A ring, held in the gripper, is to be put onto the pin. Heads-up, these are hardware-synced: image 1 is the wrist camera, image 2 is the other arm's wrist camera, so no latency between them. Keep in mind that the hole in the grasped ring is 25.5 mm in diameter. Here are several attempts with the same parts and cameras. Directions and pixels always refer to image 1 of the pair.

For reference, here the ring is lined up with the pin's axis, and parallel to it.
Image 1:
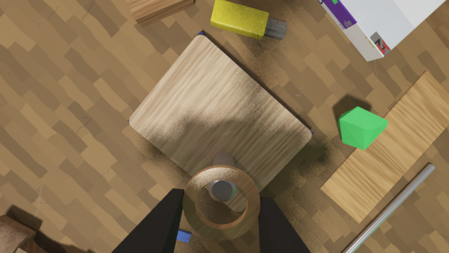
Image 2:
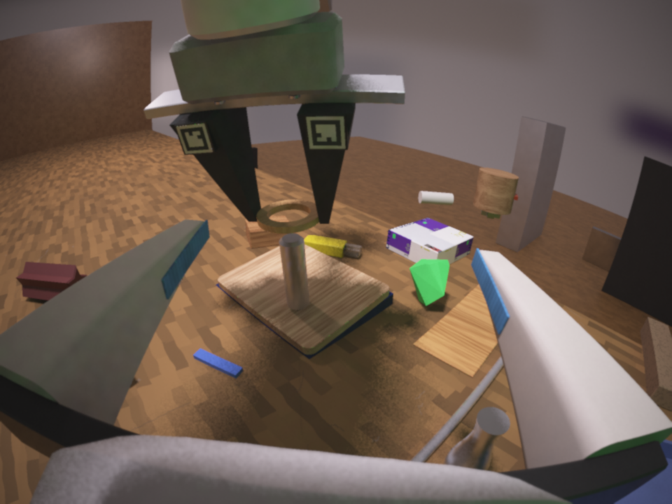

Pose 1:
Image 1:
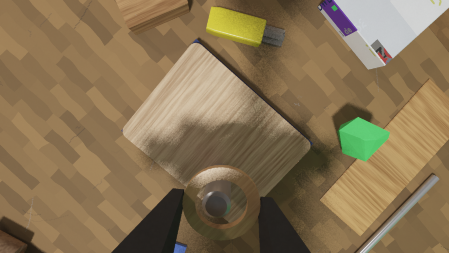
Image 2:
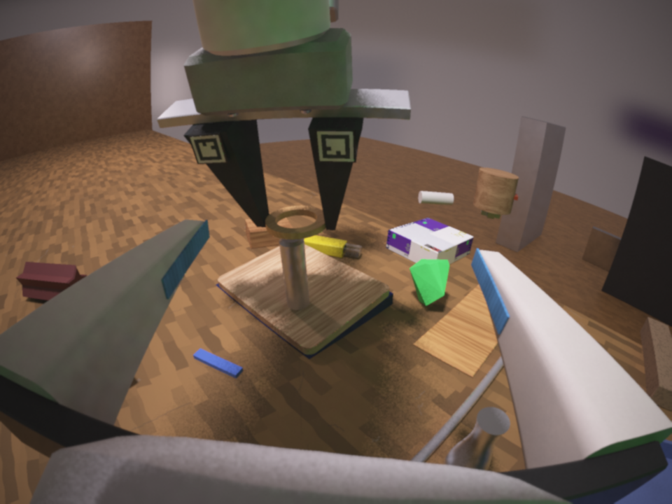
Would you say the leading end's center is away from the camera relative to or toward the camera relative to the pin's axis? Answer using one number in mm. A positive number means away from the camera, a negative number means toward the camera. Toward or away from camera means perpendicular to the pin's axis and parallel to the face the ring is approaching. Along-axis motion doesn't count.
-6.2
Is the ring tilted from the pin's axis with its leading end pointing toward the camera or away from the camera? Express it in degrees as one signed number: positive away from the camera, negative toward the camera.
-0.2

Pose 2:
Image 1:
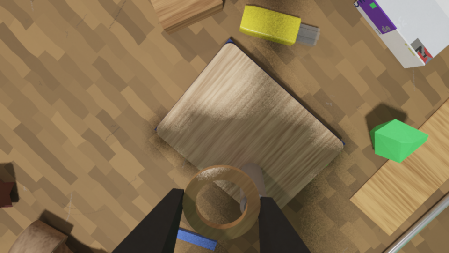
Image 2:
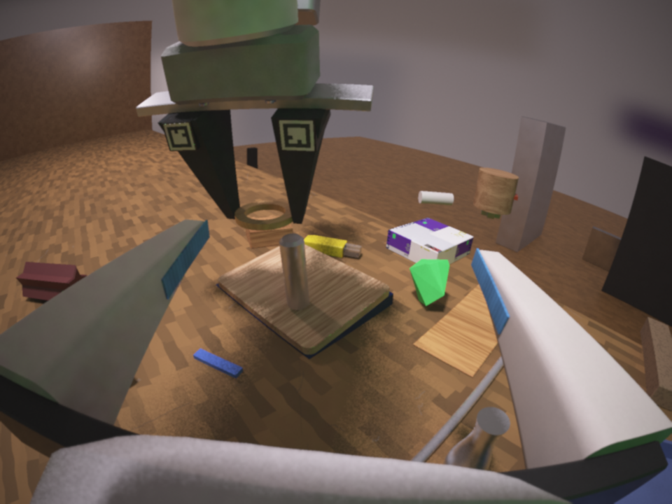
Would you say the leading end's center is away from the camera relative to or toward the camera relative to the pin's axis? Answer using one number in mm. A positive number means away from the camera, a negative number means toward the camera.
-8.5
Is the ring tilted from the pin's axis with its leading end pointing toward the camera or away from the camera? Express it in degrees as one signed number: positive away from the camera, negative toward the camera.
2.3

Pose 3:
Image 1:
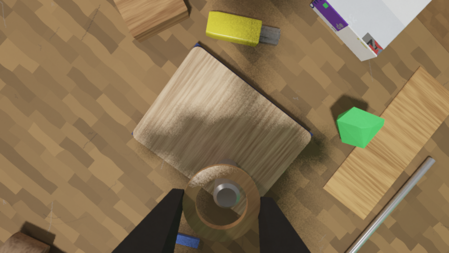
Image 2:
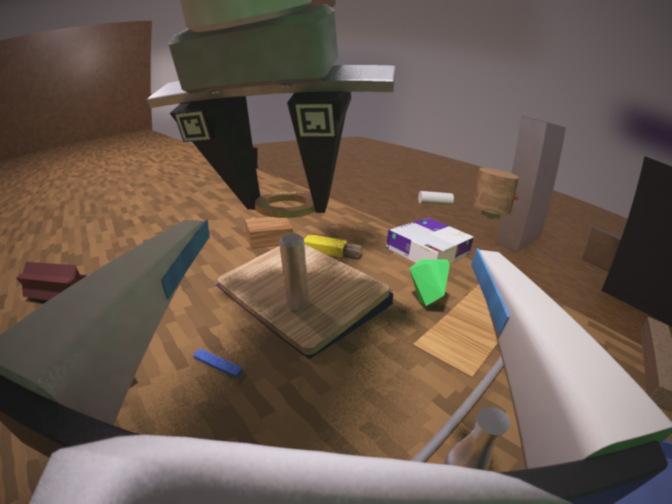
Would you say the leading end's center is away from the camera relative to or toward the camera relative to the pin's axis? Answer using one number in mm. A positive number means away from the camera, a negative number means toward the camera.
-6.1
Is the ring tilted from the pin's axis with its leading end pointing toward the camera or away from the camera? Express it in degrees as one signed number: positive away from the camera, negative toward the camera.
5.9

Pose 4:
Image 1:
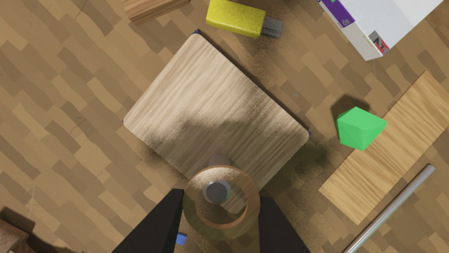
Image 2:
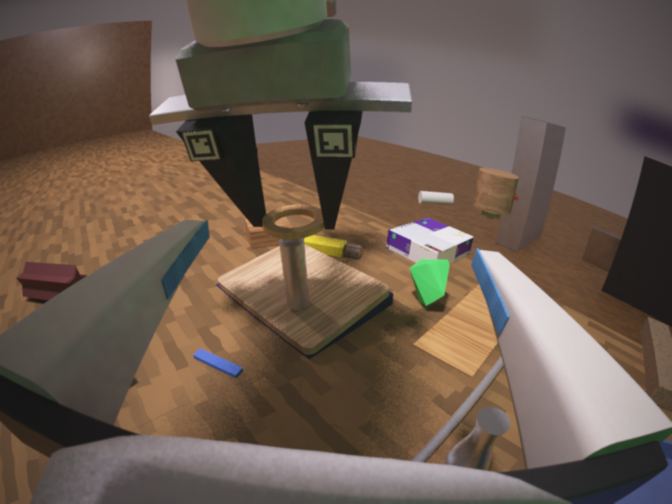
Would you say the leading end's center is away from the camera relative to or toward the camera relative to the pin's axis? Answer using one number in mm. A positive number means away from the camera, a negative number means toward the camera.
0.0
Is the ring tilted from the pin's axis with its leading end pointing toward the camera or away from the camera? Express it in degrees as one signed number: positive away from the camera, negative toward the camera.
0.0

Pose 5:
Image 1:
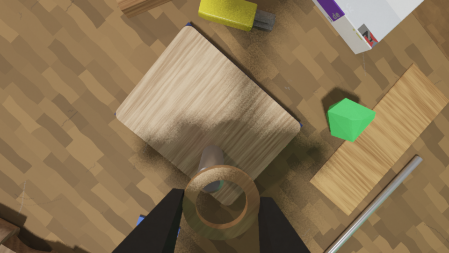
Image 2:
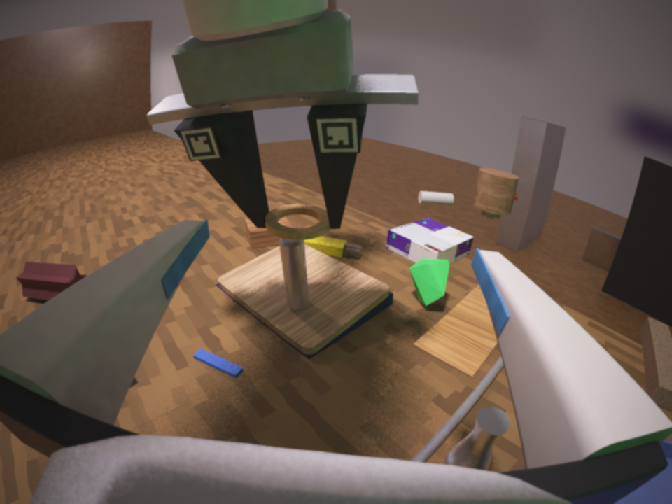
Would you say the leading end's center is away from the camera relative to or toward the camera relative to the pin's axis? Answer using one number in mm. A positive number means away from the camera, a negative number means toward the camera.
5.0
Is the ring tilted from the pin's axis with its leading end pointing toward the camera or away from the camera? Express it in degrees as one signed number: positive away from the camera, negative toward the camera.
-0.1
